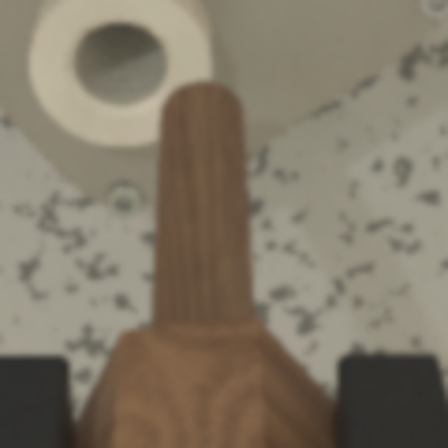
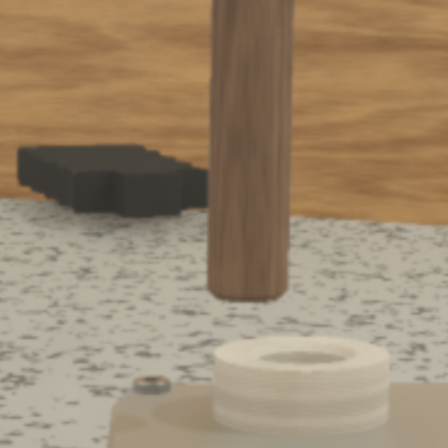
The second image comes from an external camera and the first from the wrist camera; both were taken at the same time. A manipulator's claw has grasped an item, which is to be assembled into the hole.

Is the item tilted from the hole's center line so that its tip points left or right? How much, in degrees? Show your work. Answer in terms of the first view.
Tip at (202, 114)
50 mm back along its center line: (203, 357)
If it were straight, that would be at (203, 357)
The difference has a component of 0.0 px left
At about 9.88 px/mm, that's 0.0 / 9.88 = 0.0 mm
Its back end leans asin(0.0 / 50) = 0° that way
So: 0 degrees
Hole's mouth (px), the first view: (120, 68)
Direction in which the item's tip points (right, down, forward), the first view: [0.03, -0.47, 0.88]
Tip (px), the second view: (247, 297)
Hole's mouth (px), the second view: (302, 352)
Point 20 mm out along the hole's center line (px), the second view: (305, 211)
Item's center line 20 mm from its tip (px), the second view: (250, 150)
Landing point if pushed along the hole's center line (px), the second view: (245, 364)
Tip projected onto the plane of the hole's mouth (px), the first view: (202, 80)
